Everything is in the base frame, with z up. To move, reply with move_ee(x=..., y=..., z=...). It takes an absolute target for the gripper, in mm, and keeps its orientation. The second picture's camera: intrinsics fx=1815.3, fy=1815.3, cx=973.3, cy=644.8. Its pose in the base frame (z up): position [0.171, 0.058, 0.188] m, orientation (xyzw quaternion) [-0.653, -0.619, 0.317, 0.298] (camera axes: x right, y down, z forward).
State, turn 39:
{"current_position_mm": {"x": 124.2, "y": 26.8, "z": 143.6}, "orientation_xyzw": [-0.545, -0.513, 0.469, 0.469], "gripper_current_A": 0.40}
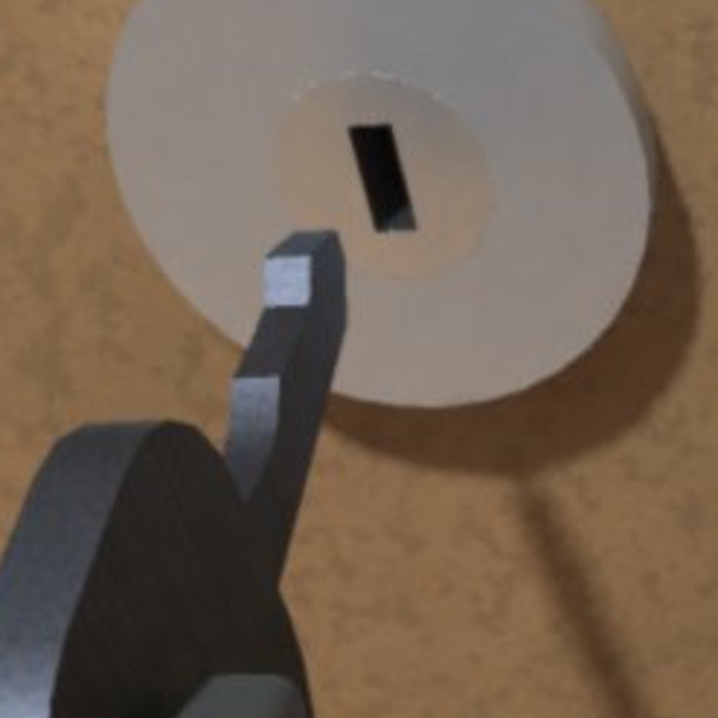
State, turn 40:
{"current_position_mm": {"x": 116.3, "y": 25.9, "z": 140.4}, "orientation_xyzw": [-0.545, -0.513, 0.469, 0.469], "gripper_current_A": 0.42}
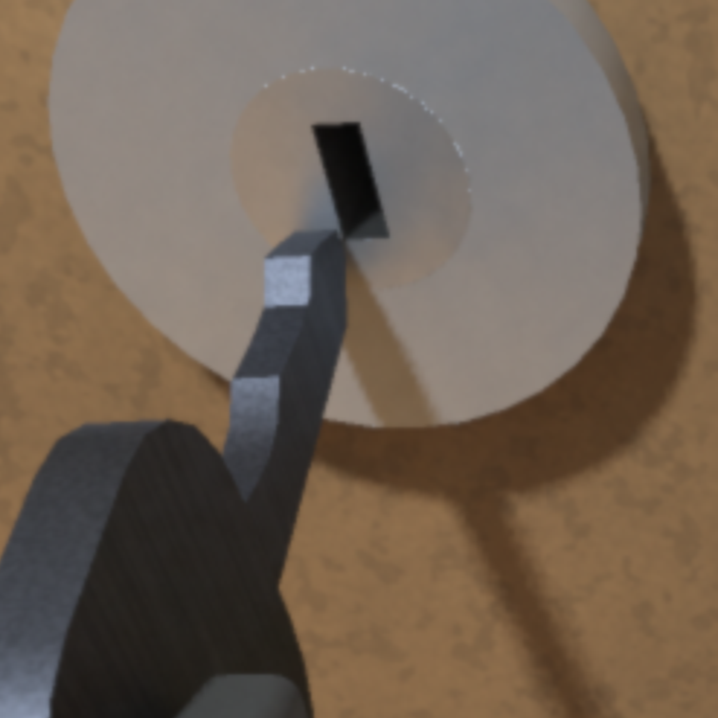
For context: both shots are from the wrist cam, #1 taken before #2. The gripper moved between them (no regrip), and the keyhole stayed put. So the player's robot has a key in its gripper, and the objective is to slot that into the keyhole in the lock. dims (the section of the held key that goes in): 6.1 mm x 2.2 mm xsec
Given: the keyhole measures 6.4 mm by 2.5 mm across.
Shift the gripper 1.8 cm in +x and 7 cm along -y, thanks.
move_ee(x=134.3, y=-44.1, z=140.4)
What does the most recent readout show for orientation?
[-0.545, -0.513, 0.469, 0.469]
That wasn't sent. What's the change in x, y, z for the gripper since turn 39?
{"x": -7.9, "y": -0.9, "z": -3.2}
